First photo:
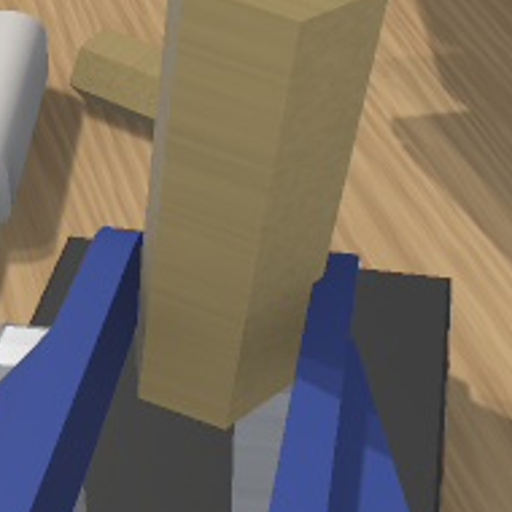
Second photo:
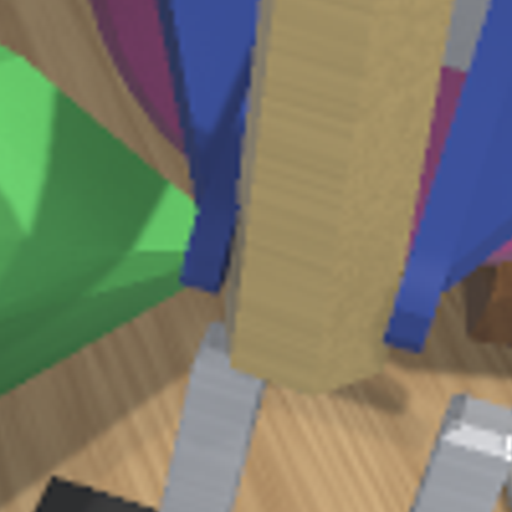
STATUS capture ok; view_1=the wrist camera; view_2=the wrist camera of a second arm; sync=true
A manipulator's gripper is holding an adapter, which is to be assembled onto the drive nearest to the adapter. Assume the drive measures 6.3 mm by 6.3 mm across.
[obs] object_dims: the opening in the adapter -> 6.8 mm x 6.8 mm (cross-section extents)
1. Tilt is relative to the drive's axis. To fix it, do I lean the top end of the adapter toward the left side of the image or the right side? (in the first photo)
Left side
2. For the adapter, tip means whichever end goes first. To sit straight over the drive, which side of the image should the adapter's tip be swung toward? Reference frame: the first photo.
Right
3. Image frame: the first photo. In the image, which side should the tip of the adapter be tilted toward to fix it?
Right
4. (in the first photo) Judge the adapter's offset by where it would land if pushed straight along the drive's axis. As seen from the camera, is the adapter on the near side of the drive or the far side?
far
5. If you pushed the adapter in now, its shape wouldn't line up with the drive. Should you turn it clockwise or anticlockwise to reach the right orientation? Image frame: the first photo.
Turn it anticlockwise.
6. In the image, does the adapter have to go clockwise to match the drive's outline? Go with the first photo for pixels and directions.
No.
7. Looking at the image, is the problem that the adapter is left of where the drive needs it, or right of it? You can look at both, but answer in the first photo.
It's left of it.
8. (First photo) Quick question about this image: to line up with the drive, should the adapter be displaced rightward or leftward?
It should be displaced rightward.
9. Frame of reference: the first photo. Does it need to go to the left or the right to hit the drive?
right
